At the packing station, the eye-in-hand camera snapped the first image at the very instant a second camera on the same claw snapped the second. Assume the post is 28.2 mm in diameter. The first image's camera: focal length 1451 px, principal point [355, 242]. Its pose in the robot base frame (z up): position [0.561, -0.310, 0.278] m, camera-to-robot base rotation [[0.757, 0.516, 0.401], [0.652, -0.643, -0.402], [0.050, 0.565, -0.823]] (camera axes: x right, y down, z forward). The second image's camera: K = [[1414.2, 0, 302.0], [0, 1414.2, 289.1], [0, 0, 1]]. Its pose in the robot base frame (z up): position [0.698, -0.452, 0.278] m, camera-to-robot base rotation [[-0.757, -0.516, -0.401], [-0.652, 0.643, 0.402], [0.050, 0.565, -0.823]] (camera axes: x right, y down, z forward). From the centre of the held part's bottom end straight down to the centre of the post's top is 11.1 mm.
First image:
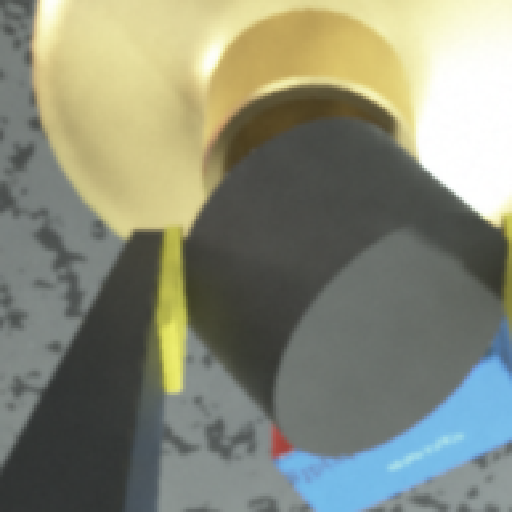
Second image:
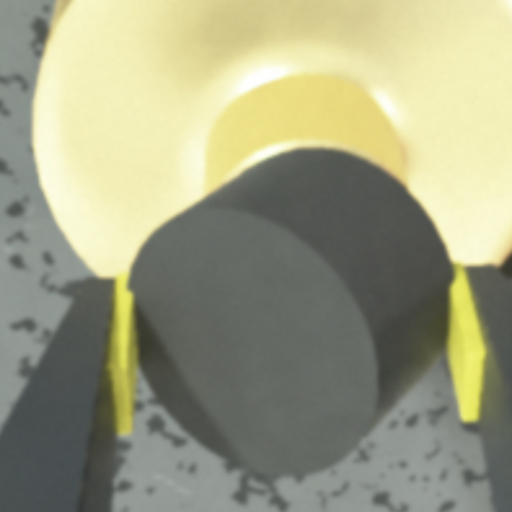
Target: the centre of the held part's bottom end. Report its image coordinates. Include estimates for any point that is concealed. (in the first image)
[294, 237]
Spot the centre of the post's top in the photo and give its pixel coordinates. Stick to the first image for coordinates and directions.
[312, 178]
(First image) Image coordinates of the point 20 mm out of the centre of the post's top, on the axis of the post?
[317, 269]
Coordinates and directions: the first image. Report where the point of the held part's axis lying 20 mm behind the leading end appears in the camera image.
[393, 333]
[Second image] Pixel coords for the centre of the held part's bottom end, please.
[335, 273]
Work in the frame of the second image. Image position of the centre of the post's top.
[310, 236]
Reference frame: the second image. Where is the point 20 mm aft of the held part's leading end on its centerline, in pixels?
[250, 342]
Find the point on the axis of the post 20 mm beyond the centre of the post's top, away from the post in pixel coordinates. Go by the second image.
[319, 325]
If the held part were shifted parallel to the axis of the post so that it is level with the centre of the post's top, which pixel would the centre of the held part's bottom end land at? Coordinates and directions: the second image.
[329, 226]
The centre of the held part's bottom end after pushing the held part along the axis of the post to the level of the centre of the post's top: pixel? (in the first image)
[293, 188]
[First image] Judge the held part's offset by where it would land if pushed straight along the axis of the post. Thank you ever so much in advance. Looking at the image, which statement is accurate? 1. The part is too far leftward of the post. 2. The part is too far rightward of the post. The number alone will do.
1
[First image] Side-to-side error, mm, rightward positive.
-2.5 mm
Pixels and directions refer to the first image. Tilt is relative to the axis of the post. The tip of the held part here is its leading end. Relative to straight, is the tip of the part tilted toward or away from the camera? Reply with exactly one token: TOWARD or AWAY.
TOWARD
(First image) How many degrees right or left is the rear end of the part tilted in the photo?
32.5° right.
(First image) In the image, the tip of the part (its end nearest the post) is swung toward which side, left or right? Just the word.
left
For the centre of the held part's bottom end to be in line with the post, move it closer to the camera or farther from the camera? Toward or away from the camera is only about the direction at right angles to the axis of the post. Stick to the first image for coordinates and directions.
Closer
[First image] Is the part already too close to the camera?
No
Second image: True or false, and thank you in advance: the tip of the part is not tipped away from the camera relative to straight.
False
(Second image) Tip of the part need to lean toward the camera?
Yes
